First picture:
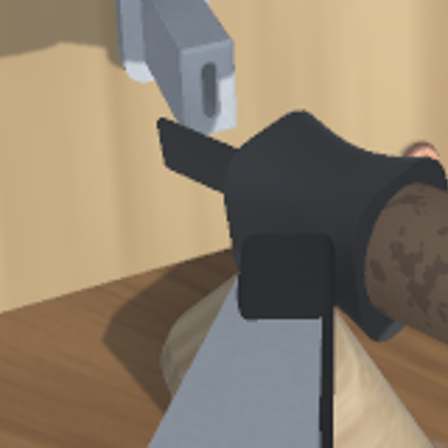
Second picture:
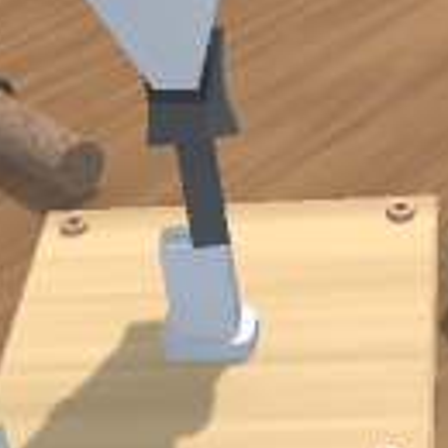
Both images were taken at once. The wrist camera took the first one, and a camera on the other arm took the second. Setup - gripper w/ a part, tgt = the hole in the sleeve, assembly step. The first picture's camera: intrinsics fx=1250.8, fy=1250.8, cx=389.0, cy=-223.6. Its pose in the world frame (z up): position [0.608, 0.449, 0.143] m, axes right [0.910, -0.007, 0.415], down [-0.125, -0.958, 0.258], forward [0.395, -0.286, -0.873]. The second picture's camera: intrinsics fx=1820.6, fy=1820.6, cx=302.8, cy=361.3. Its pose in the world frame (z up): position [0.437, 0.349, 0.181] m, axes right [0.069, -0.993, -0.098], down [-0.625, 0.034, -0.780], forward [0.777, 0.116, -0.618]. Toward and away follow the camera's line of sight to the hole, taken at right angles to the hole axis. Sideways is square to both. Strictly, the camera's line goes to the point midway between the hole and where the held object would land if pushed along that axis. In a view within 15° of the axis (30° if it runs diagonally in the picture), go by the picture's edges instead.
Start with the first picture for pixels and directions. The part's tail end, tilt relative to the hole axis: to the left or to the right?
right
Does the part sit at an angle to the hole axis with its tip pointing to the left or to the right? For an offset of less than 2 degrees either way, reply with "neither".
left
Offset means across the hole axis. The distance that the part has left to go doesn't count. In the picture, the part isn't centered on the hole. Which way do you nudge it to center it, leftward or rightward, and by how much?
Rightward, 5.5 mm
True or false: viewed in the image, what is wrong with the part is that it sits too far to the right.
False
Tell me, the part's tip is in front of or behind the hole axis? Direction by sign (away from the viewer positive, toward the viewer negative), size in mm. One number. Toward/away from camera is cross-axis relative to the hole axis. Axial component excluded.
1.2
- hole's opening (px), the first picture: [210, 91]
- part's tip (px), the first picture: [164, 142]
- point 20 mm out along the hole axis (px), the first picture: [287, 218]
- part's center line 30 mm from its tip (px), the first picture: [431, 259]
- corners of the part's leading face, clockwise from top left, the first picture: [155, 119], [163, 115], [172, 164], [164, 169]
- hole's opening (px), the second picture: [193, 234]
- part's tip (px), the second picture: [211, 246]
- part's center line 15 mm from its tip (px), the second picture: [193, 131]
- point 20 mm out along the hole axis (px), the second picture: [171, 103]
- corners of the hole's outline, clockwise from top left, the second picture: [174, 232], [213, 230], [212, 236], [172, 237]
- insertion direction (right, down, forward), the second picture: [0.10, 0.78, 0.62]
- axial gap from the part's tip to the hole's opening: 1.2 mm
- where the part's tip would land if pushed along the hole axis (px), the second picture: [212, 254]
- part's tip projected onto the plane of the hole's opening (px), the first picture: [160, 135]
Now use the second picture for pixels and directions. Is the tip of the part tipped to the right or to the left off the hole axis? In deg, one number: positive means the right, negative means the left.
0
